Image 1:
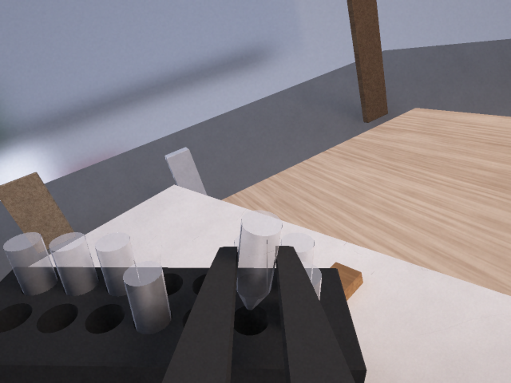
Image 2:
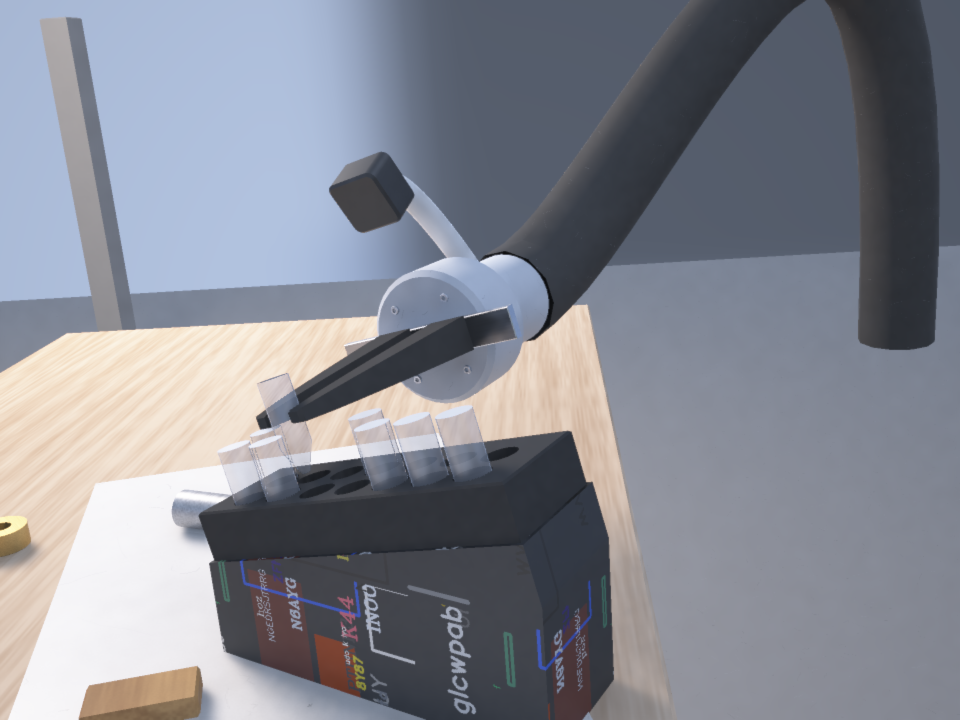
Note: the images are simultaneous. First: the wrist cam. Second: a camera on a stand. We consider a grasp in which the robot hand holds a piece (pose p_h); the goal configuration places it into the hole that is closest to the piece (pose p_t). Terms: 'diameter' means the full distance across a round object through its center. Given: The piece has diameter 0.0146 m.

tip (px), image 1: (249, 306)
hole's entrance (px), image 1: (250, 319)
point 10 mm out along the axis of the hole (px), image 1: (249, 301)
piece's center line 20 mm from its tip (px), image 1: (254, 272)
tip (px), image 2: (306, 472)
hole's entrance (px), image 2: (313, 476)
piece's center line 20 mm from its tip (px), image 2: (291, 430)
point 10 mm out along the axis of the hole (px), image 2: (307, 456)
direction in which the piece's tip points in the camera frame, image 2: [0.34, 0.94, 0.00]
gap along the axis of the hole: 3.5 mm
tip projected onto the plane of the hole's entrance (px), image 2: (308, 480)
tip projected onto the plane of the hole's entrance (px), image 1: (250, 312)
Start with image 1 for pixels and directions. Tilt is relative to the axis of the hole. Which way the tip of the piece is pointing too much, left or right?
It points too much to the left.
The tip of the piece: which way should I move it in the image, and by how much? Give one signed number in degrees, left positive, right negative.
-7°
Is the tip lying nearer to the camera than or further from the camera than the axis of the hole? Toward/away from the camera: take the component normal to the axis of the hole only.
further
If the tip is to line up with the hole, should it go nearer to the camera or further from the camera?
nearer
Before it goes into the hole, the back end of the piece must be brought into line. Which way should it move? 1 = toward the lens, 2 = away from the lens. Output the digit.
2
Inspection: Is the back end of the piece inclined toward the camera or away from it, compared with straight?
The back end is inclined 6° toward the camera.
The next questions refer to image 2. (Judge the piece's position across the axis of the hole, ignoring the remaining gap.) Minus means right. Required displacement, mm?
-2.7 mm
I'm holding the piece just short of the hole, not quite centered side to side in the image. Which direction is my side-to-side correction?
Rightward.
